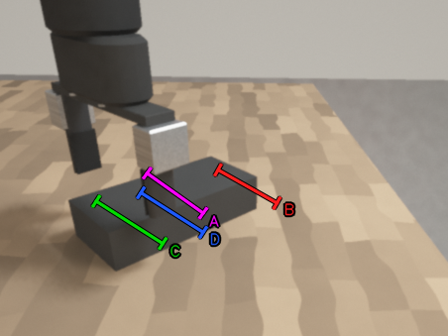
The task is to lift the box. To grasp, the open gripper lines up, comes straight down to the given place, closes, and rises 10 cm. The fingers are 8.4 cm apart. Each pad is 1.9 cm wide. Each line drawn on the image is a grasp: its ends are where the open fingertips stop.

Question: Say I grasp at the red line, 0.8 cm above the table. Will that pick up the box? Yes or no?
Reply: No
